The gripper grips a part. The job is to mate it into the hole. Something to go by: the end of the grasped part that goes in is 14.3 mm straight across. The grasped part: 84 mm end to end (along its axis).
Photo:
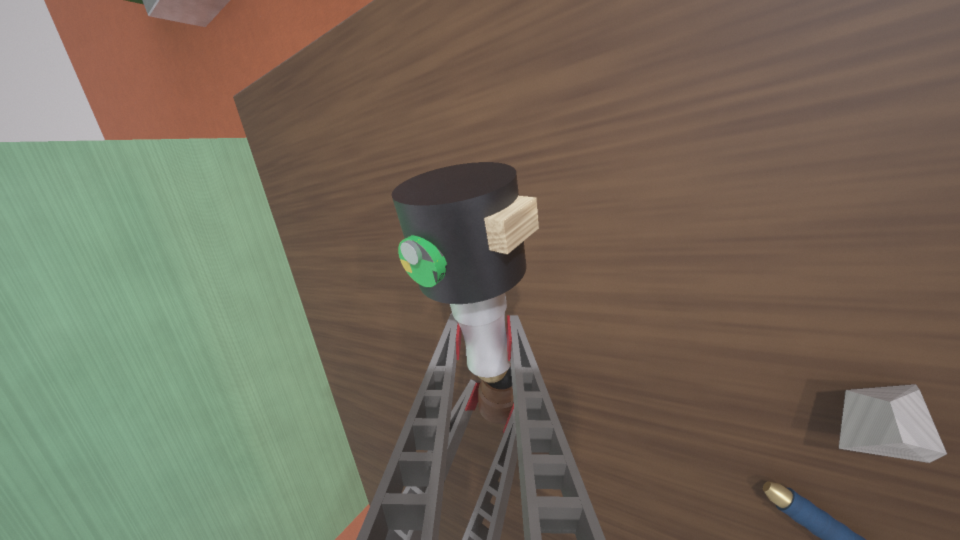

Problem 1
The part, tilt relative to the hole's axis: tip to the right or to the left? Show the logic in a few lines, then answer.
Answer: Tip at [492, 371]
50 mm back along its center line: [472, 274]
If it were straight, that would be at [495, 274]
The difference has a component of 23.1 px to the left
At about 2.83 px/mm, that's 23.1 / 2.83 = 8.2 mm
Its rear end leans asin(8.2 / 50) = 9° that way, so its tip points to the right
Final answer: Right
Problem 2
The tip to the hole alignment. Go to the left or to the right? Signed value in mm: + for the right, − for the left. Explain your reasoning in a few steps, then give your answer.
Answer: Tip at [492, 371], hole at [500, 376]
Gap along the axis ≈ 17.7 mm
Pushed straight in, it lands at [491, 398]
Its miss has a component of 7.9 px to the left
Scale that way ≈ 2.13 px/mm
Offset = 7.9 / 2.13 = 3.7 mm
Final answer: 3.7
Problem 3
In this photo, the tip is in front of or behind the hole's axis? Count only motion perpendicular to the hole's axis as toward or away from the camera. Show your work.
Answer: Tip at [492, 371], hole at [500, 376]
Gap along the axis ≈ 17.7 mm
Pushed straight in, it lands at [491, 398]
Its miss has a component of 23.2 px toward the viewer
Scale that way ≈ 1.73 px/mm
Offset = 23.2 / 1.73 = 13.4 mm
Final answer: In front
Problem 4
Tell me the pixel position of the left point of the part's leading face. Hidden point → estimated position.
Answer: [479, 372]
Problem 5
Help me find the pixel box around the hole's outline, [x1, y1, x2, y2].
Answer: [485, 364, 515, 388]
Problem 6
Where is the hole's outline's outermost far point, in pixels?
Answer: [500, 364]
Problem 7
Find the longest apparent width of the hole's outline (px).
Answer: 30 px
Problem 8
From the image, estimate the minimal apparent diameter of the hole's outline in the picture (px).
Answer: 24 px
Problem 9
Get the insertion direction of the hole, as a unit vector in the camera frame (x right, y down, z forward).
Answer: [0.00, 0.84, 0.54]
